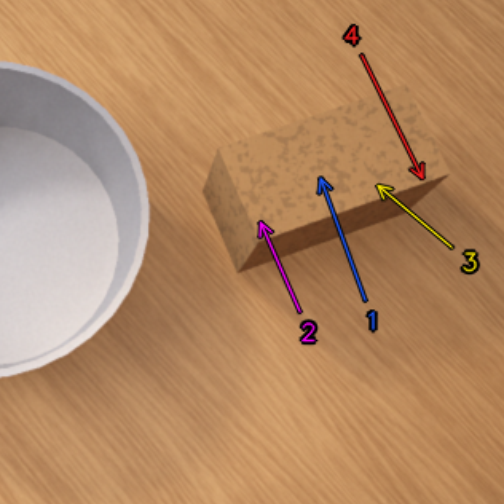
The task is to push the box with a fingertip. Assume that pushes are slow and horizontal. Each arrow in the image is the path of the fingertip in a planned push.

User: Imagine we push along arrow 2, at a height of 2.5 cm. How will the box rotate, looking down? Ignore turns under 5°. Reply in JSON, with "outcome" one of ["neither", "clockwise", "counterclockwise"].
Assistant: {"outcome": "clockwise"}
